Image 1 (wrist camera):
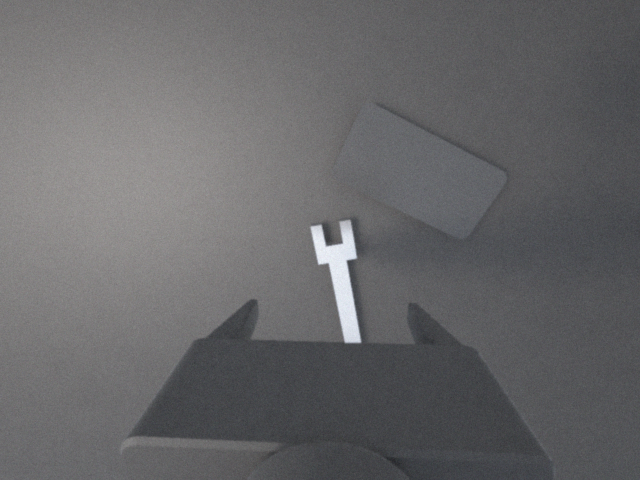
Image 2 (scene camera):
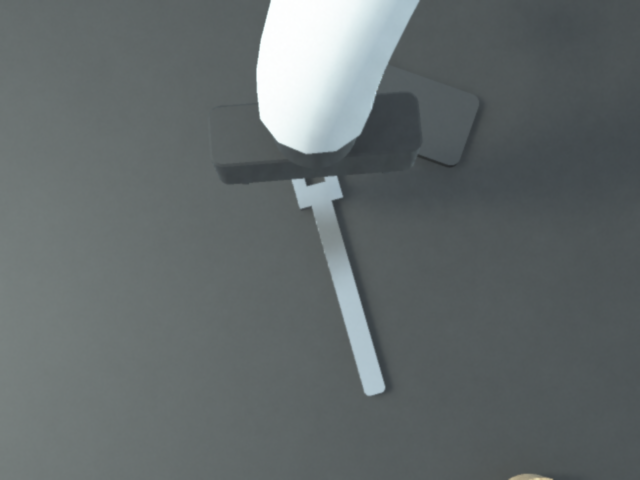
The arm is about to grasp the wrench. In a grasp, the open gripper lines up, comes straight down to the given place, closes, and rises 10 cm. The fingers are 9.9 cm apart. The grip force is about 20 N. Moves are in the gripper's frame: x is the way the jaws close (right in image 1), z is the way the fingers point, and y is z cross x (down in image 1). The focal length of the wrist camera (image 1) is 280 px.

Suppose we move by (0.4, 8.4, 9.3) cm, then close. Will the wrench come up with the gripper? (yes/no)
yes

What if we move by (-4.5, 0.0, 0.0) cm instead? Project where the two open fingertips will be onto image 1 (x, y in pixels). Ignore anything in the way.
(193, 306) and (338, 310)

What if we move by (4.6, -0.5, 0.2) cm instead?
(326, 301) and (478, 305)
